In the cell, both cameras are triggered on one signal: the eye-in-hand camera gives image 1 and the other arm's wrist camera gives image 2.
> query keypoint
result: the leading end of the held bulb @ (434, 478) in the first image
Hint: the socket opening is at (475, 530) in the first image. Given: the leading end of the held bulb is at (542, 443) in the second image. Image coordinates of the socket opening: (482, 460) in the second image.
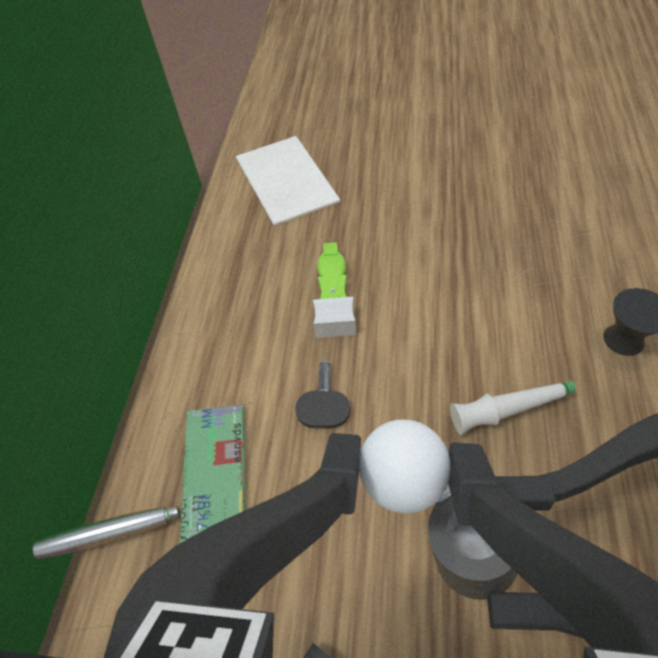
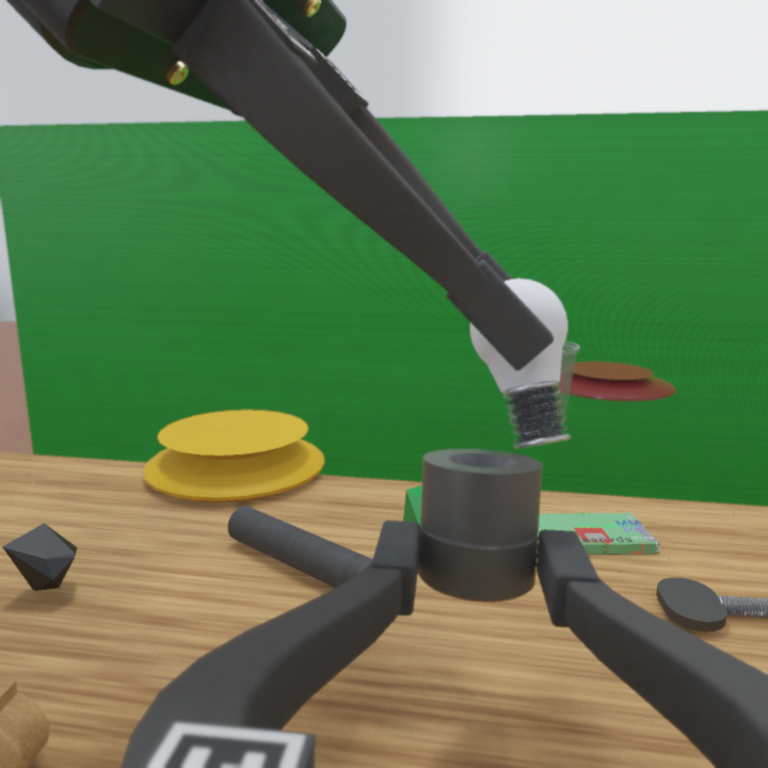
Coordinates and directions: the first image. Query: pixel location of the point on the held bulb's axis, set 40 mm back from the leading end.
(389, 459)

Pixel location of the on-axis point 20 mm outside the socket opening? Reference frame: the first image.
(474, 507)

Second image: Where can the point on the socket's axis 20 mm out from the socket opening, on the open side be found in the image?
(486, 372)

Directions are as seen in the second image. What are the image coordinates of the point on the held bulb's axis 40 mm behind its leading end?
(509, 284)

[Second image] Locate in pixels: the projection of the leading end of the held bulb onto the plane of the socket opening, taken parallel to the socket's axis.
(541, 455)

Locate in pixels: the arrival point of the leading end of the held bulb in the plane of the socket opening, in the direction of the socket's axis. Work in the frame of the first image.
(435, 482)

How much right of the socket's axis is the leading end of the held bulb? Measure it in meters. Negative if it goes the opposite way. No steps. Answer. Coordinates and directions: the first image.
-0.0097

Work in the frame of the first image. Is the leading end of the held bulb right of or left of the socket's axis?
Left

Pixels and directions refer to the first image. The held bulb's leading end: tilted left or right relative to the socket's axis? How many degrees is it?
Right, 13 degrees

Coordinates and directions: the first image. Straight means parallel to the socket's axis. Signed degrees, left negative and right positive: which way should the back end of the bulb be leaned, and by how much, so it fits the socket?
+13°

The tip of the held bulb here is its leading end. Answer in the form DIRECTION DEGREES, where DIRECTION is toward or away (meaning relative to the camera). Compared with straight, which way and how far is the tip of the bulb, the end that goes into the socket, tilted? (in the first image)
away 13

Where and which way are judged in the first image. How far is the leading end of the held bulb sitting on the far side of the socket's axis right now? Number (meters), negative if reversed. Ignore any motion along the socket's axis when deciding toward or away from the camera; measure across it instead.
0.0151

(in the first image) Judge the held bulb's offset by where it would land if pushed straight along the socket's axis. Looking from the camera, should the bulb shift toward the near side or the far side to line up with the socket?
Near side

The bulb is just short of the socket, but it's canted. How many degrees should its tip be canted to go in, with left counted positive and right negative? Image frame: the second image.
+15°
